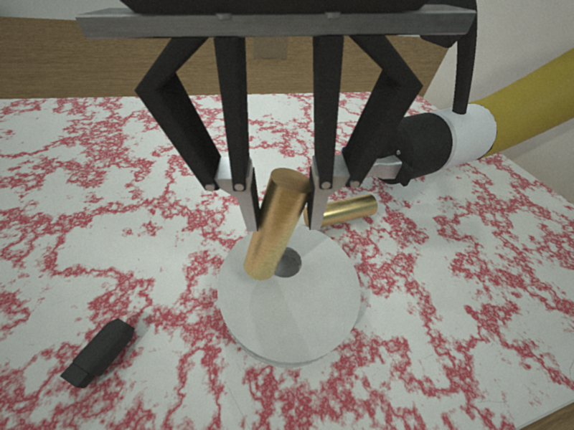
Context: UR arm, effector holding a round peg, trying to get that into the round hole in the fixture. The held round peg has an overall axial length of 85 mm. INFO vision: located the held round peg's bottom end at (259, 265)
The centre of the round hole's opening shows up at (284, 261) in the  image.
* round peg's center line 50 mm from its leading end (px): (276, 222)
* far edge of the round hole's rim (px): (285, 246)
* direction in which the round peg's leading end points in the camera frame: [-0.30, 0.74, 0.60]
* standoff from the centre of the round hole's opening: 11.5 mm
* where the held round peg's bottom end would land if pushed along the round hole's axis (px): (259, 272)
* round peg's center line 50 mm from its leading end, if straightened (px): (259, 229)
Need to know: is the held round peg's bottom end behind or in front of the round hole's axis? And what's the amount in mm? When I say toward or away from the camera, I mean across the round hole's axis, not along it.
in front, 12.3 mm
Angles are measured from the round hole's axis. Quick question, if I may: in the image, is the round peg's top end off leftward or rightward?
It is off 12° rightward.
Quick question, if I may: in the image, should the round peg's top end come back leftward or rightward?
It should come back 12° leftward.
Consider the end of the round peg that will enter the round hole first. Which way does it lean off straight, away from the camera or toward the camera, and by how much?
Toward the camera, 11°
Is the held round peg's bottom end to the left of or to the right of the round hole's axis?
left
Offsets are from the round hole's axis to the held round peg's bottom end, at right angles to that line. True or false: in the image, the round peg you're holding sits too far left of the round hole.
True
